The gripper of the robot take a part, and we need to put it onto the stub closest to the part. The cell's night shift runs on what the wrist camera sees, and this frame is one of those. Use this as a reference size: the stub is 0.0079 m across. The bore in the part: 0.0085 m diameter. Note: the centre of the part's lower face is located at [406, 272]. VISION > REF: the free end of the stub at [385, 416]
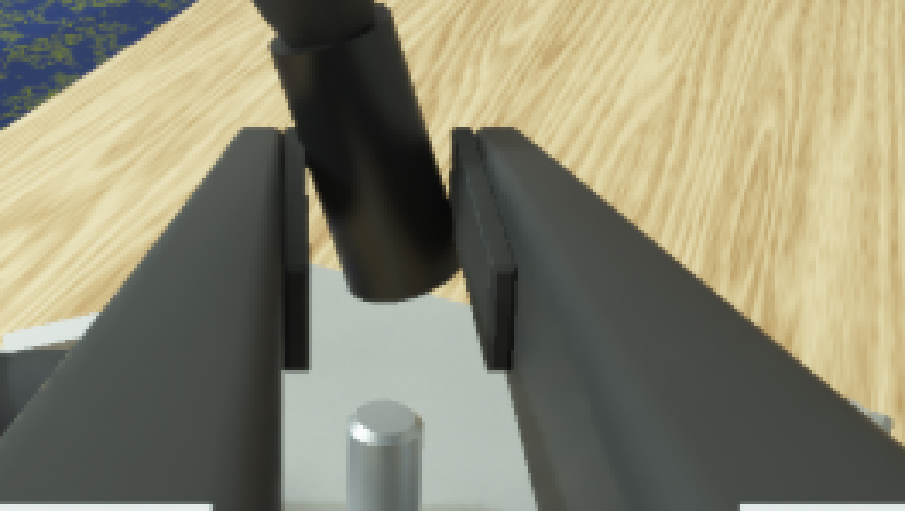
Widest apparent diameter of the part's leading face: 122 px
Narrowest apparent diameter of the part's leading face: 55 px
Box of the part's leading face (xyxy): [348, 241, 466, 305]
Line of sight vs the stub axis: 57°
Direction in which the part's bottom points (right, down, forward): [0.30, 0.93, 0.23]
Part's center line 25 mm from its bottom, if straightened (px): [413, 31]
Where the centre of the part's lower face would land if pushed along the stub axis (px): [402, 432]
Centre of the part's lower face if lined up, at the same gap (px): [388, 259]
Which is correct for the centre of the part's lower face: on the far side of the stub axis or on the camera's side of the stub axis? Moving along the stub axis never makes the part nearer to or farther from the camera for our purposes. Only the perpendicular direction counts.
Camera's side
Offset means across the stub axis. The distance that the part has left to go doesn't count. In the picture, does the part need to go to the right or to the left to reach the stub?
It needs to go to the left.
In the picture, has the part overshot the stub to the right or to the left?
It has overshot to the right.
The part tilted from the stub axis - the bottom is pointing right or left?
Right
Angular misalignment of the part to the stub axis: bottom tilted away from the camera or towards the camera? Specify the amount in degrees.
Towards, 1°
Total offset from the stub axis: 3 mm
